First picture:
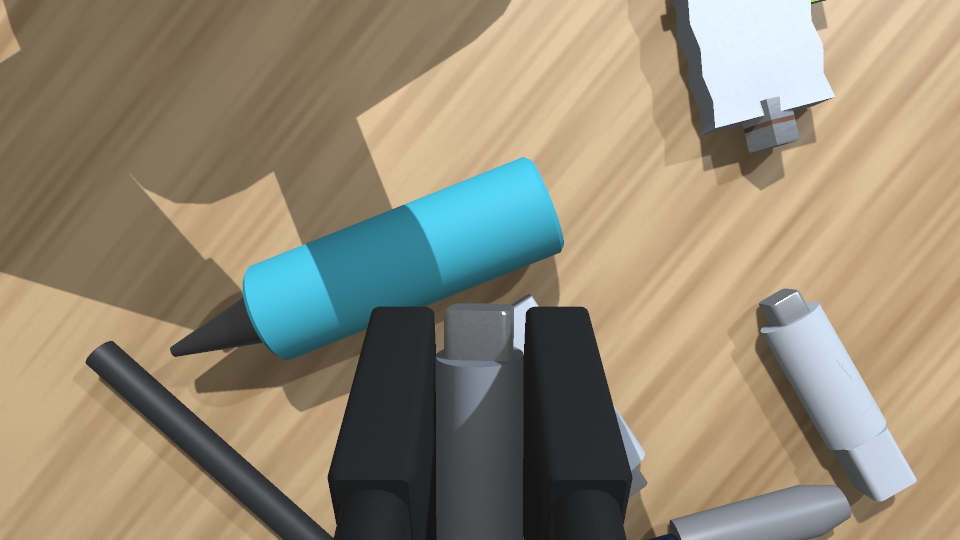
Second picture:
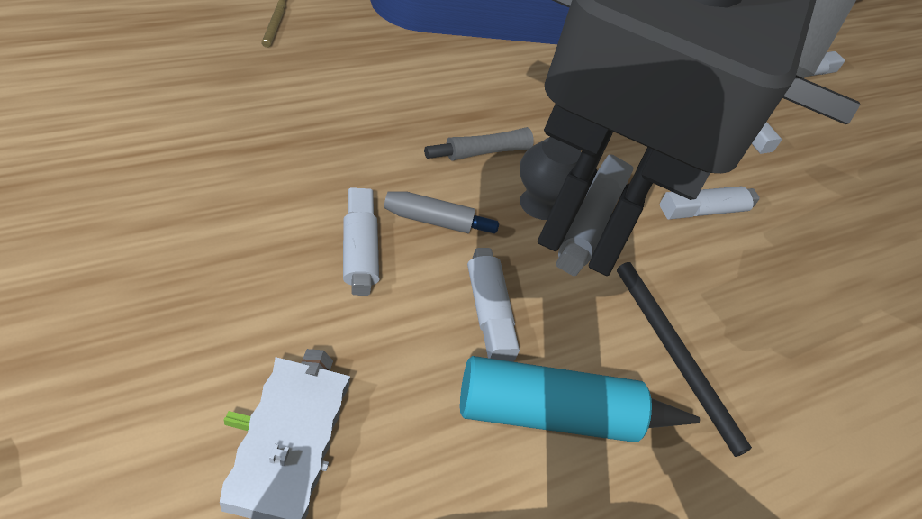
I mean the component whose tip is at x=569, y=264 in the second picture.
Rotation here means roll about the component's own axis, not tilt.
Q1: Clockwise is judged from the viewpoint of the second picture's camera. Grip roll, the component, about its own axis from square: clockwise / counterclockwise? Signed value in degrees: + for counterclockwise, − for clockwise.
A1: -6.9

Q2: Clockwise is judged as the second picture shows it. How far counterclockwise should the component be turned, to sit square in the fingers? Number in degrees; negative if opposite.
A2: 6.9

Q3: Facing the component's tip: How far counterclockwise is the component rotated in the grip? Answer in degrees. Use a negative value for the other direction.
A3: -6.9

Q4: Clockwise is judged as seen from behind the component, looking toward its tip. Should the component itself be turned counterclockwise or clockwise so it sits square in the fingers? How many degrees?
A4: 6.9° clockwise
